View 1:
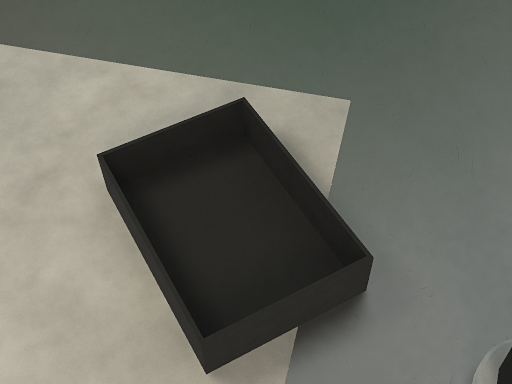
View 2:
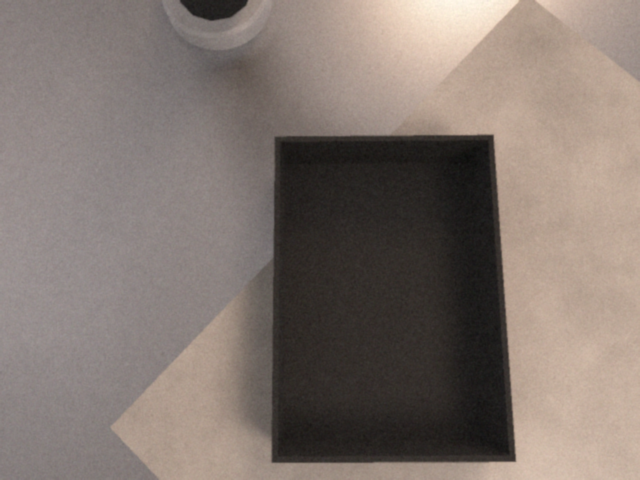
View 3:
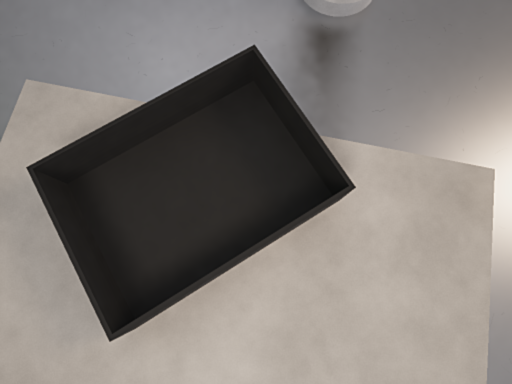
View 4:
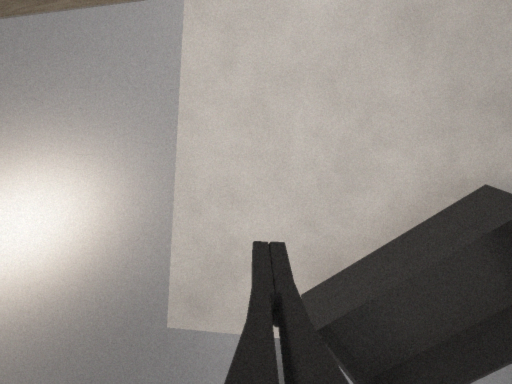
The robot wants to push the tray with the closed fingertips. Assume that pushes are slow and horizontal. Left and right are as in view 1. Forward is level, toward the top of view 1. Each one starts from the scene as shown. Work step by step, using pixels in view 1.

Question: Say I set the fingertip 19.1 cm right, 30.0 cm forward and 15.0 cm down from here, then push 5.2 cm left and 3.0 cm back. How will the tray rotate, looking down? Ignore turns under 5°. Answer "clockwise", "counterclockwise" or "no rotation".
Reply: Center of mass: [227, 226]
Path: [262, 128] to [212, 149]
Looking along the push, its line passes 10.1 cm right of the center of mass.
Pushing on the right turns it counterclockwise.
Answer: counterclockwise

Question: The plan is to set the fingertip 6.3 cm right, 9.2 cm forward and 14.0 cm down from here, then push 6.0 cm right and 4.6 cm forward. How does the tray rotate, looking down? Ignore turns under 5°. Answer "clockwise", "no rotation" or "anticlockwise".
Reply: Center of mass: [227, 226]
Path: [111, 297] to [187, 251]
Looking along the push, its line passes 0.1 cm left of the center of mass.
That leaves almost no lever to turn it.
Answer: no rotation

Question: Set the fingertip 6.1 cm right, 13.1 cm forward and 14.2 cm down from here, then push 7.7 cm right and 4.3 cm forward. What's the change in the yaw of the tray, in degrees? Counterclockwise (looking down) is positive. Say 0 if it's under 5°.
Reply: Center of mass: [227, 226]
Path: [116, 259] to [206, 219]
Looking along the push, its line passes 1.8 cm left of the center of mass.
Pushing on the left turns it clockwise.
Answer: -14

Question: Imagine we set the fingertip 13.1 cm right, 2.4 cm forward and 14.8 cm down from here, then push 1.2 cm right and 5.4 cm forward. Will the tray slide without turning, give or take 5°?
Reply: Center of mass: [227, 226]
Path: [188, 377] to [206, 316]
Looking along the push, its line passes 0.3 cm right of the center of mass.
The fingertip meets that side 48° from head-on, so it slides along it, and the force ends up right of the center of mass.
That turns it counterclockwise.
Answer: No

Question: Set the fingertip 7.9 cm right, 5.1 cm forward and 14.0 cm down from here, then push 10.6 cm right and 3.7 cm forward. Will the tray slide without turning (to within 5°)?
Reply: Center of mass: [227, 226]
Path: [125, 342] to [257, 300]
Looking along the push, its line passes 8.0 cm right of the center of mass.
Pushing on the right turns it counterclockwise.
Answer: No.

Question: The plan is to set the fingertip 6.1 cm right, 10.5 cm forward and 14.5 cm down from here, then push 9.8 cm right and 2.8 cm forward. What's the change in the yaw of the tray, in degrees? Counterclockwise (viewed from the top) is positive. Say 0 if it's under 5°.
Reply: Center of mass: [227, 226]
Path: [113, 287] to [227, 259]
Looking along the push, its line passes 3.0 cm right of the center of mass.
Pushing on the right turns it counterclockwise.
Answer: 19
